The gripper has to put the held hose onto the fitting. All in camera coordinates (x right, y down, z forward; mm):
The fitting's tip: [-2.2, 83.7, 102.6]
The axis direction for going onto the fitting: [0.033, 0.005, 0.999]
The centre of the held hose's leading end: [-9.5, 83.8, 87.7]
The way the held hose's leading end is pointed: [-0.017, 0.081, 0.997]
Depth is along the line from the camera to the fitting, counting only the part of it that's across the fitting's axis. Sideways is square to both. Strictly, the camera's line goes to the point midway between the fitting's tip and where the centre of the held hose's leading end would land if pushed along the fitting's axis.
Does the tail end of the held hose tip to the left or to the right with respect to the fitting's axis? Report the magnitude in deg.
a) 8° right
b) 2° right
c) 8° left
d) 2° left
b
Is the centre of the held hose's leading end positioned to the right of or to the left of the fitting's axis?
Left
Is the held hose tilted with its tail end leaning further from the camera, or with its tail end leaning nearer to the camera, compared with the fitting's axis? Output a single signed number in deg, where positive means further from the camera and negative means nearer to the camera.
-5
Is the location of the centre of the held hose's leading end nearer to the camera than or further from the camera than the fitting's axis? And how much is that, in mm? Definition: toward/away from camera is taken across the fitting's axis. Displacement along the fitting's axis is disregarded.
Further, 0.9 mm
